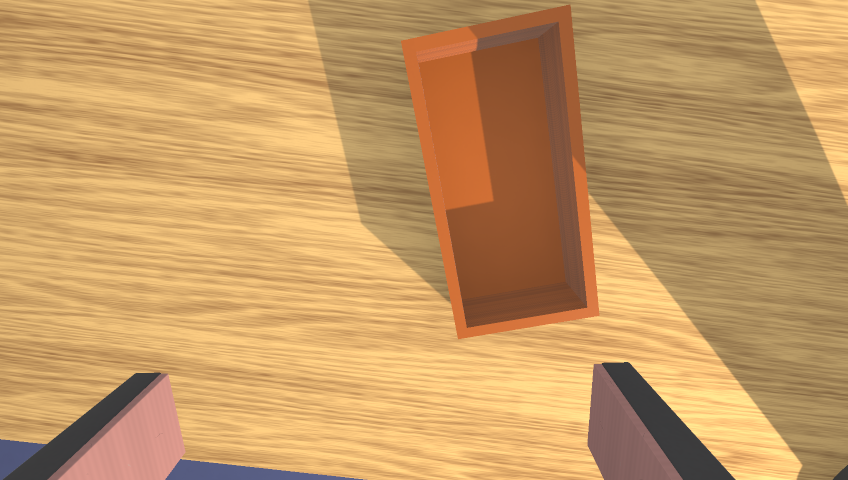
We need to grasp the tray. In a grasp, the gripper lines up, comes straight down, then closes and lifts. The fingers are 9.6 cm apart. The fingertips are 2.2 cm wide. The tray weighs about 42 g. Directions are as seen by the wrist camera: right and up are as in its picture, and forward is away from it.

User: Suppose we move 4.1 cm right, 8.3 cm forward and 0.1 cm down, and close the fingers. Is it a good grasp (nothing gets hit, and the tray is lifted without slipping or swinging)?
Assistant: No.

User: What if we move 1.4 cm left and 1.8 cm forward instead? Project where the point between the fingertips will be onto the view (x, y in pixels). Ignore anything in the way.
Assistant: (336, 383)

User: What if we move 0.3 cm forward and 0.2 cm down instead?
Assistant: (382, 412)
